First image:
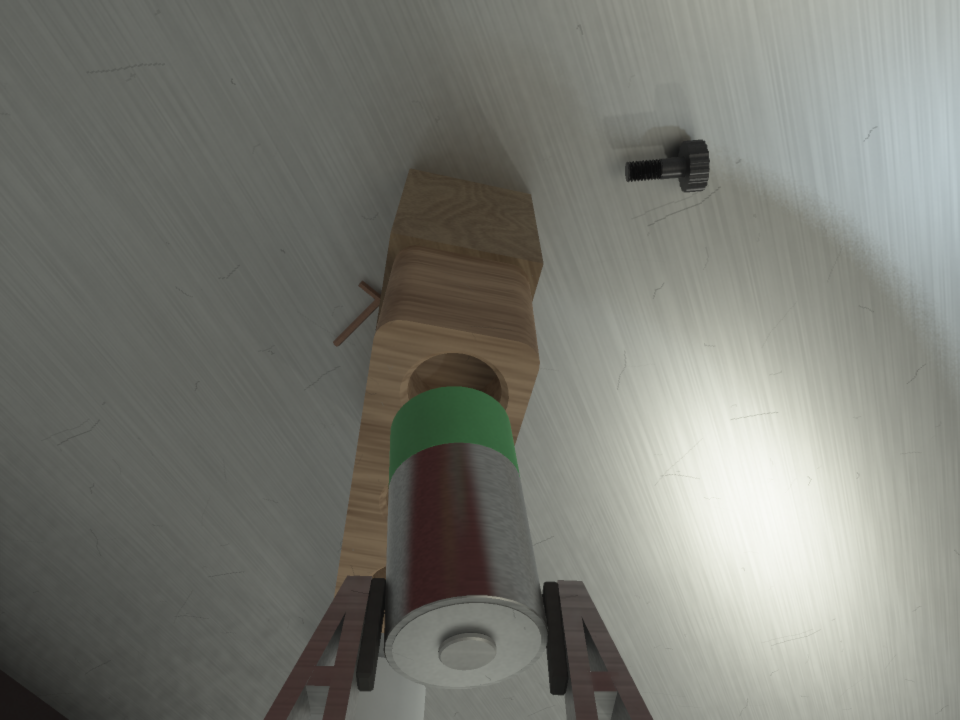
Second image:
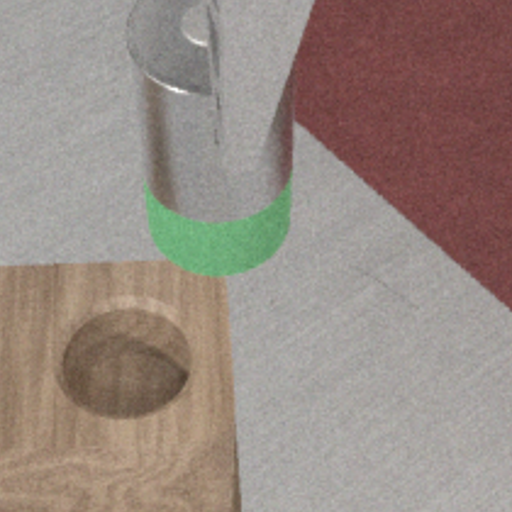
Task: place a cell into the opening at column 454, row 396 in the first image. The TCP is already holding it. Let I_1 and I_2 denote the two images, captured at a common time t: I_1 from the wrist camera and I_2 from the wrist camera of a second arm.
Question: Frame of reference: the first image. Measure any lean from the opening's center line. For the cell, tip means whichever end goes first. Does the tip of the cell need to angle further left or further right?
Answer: Further right
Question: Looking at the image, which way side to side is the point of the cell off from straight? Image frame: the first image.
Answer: Left
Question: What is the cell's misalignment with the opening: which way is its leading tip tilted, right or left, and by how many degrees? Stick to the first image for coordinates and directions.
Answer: Left, 5.3 degrees
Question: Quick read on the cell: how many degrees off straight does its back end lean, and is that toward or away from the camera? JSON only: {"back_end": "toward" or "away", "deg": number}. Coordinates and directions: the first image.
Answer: {"back_end": "away", "deg": 2.8}
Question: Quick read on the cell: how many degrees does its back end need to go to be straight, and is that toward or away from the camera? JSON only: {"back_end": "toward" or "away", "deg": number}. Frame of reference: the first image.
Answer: {"back_end": "toward", "deg": 2.8}
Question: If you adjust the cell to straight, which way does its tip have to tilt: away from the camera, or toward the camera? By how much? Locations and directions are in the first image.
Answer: Away from the camera, 2.8 degrees
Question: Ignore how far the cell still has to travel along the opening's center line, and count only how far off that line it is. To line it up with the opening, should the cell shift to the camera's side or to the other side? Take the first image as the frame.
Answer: the other side
